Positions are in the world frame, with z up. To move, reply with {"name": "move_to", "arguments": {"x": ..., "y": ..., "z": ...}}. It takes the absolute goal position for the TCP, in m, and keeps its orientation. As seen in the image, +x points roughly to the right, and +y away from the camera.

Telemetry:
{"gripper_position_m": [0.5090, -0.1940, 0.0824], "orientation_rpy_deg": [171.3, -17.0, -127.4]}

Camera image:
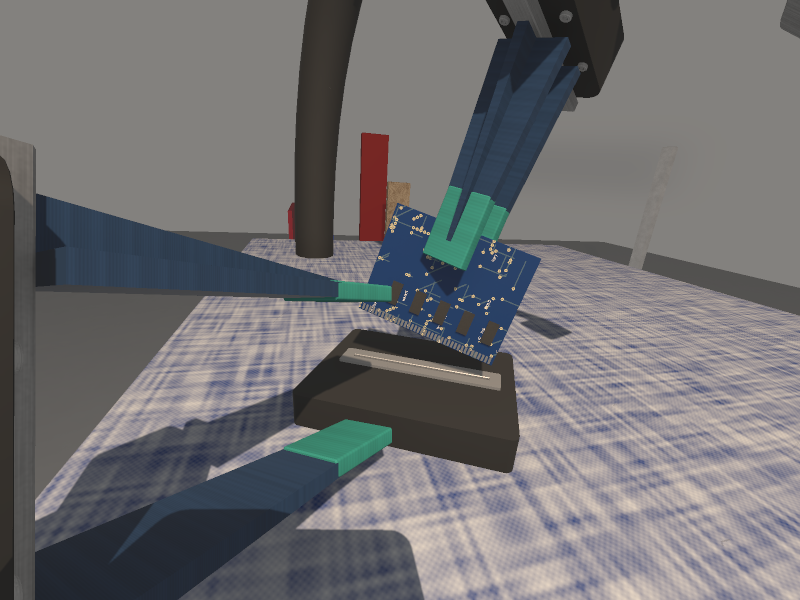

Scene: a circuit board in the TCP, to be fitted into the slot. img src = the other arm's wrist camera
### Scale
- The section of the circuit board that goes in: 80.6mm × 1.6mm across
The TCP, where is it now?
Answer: [0.5090, -0.1940, 0.0824]
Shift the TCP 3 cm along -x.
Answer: {"name": "move_to", "arguments": {"x": 0.4790, "y": -0.1940, "z": 0.0824}}
